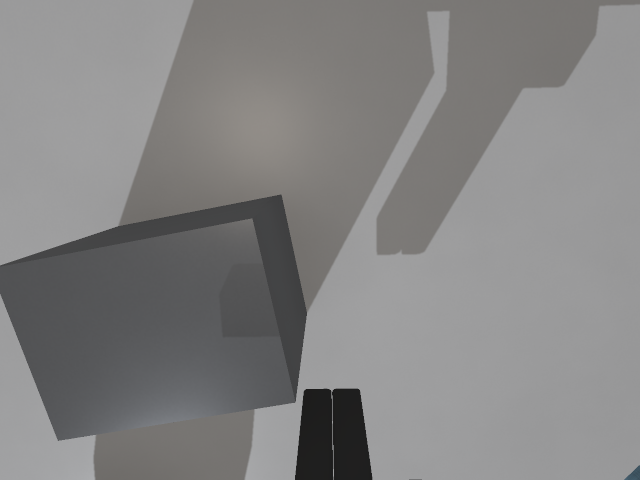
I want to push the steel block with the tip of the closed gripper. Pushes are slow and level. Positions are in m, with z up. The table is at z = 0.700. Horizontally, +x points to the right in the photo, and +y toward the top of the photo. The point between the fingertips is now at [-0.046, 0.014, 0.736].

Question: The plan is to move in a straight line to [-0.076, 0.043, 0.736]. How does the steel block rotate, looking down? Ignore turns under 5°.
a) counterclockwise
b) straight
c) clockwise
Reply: a

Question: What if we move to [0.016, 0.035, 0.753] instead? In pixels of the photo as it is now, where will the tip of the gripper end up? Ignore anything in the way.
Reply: [531, 384]

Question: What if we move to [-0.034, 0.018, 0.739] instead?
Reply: [364, 401]

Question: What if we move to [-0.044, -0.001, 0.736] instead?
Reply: [334, 443]

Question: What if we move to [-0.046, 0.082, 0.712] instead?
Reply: [332, 212]

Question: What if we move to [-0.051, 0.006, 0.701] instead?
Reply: [318, 373]

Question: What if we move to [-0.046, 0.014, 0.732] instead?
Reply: [332, 399]
